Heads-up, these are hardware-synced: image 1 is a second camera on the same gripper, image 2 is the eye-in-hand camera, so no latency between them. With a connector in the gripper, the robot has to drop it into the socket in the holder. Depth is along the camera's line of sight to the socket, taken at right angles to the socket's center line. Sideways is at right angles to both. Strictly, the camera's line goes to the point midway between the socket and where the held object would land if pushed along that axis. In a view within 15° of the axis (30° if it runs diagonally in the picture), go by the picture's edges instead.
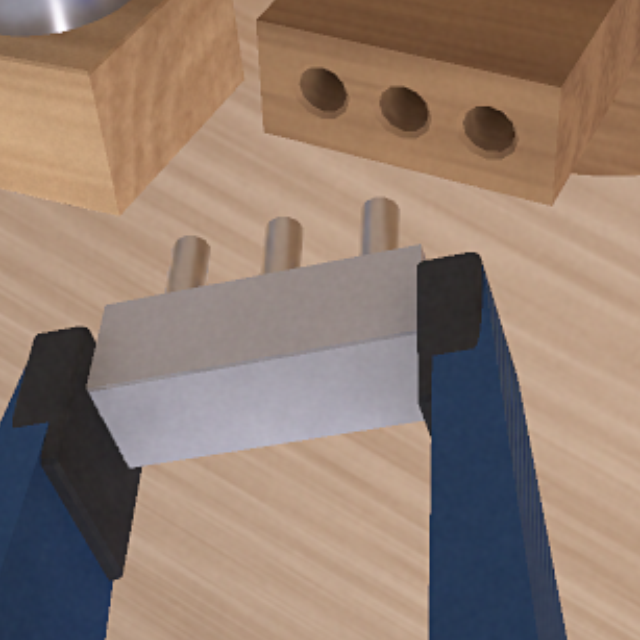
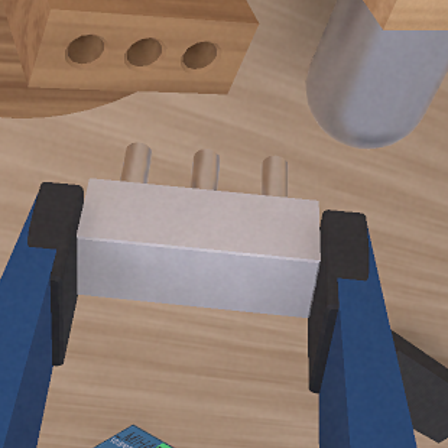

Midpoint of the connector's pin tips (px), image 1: [284, 231]
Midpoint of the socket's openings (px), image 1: [401, 111]
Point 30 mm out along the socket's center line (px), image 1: [302, 243]
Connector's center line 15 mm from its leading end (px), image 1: [276, 316]
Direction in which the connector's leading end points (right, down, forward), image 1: [0.09, -0.61, 0.79]
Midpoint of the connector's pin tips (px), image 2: [206, 159]
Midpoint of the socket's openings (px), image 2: [145, 54]
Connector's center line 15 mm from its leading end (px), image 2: [200, 218]
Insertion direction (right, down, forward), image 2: [-0.29, -0.68, 0.67]
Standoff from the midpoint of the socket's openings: 28.5 mm
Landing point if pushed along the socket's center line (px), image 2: [160, 54]
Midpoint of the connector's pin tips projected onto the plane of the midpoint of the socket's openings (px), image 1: [380, 108]

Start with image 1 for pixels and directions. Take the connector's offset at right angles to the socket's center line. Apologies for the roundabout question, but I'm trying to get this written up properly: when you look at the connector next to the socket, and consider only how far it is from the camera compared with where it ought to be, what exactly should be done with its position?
Move it closer to the camera

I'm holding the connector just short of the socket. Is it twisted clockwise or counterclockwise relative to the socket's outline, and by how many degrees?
Counterclockwise, 15 degrees.

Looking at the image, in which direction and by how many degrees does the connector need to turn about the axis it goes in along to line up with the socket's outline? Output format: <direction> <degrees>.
clockwise 15

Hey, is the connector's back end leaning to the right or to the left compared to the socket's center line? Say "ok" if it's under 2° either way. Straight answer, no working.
Right

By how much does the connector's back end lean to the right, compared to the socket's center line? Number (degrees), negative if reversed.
+20

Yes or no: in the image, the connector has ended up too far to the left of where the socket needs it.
Yes

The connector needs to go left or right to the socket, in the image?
Right

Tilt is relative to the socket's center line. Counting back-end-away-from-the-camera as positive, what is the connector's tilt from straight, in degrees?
-12 degrees
